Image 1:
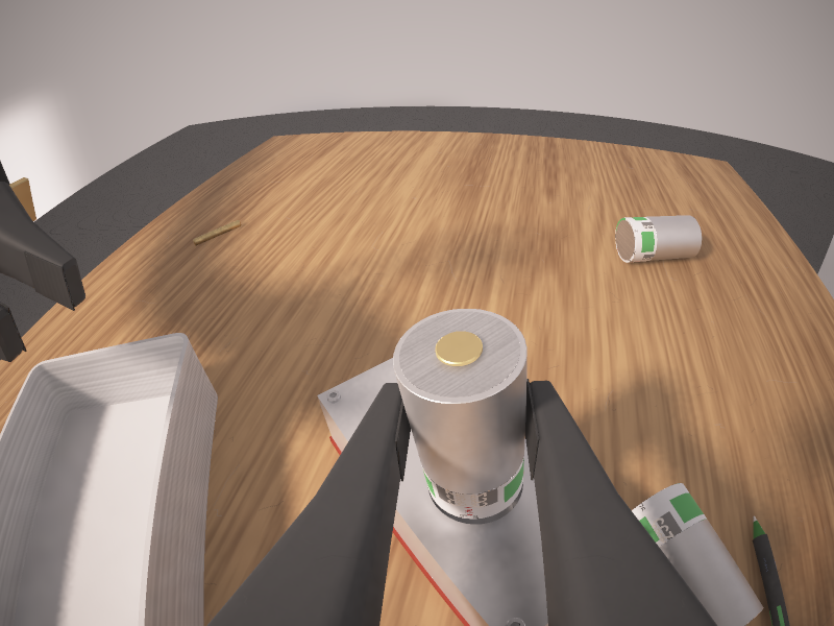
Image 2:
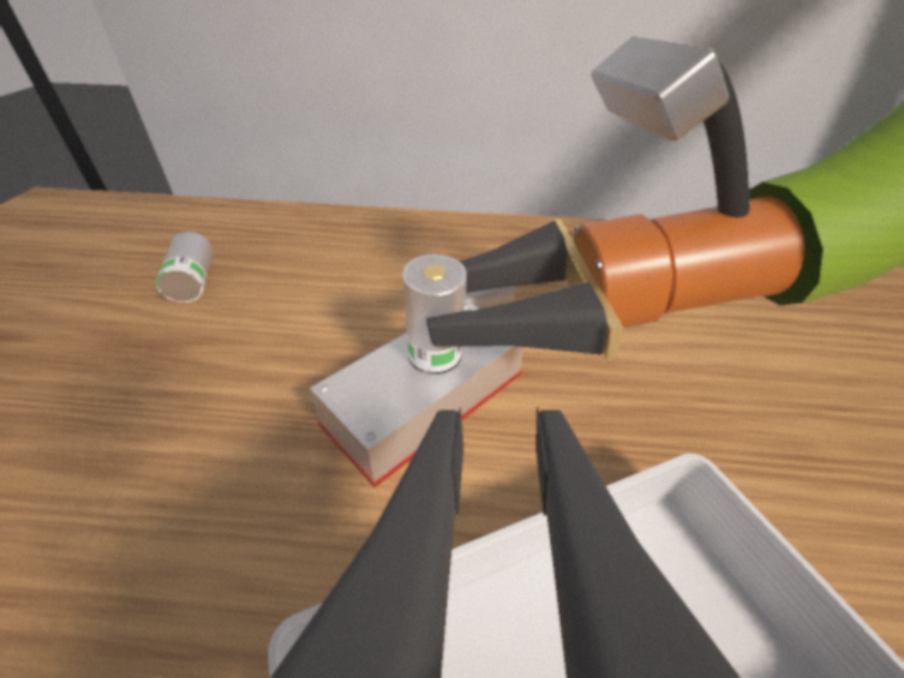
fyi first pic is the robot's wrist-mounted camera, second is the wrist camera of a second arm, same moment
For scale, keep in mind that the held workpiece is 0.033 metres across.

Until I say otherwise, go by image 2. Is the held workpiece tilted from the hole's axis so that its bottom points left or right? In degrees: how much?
0°
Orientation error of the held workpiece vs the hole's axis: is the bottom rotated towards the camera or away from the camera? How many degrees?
away, 5°
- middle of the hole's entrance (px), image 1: [475, 481]
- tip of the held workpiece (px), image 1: [475, 476]
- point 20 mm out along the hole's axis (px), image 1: [477, 450]
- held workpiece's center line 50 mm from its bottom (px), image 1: [463, 380]
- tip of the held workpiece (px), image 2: [434, 351]
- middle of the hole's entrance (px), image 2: [434, 354]
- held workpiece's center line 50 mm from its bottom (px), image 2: [434, 289]
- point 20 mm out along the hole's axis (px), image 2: [434, 330]
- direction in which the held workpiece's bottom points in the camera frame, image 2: [-0.03, 0.68, 0.73]
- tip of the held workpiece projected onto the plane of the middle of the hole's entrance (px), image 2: [434, 355]
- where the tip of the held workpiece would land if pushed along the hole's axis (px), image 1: [475, 481]
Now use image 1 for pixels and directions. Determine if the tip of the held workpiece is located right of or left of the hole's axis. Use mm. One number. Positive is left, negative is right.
0
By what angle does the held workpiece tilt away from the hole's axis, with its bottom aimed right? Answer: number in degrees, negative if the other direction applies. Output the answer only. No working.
5
